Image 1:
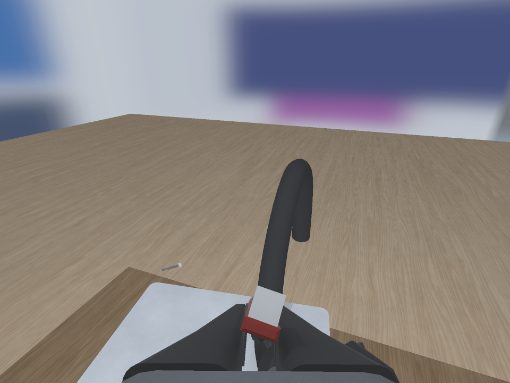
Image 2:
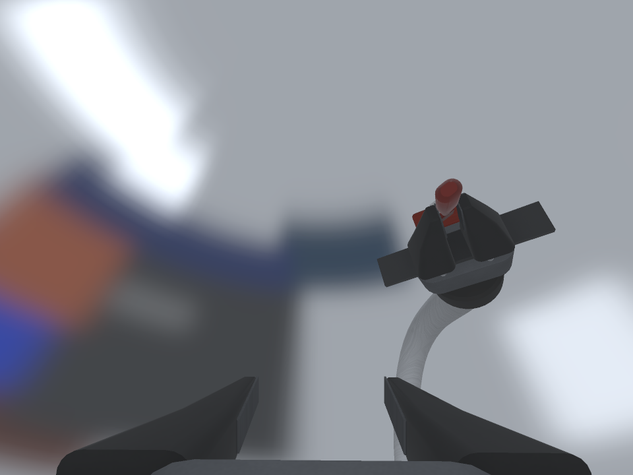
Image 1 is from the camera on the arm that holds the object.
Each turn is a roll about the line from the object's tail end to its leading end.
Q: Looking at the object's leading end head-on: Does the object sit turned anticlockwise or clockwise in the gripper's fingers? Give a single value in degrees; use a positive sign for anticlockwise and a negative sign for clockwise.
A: 18
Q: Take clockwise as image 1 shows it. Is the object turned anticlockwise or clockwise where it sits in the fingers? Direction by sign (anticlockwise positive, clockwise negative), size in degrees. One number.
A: -18
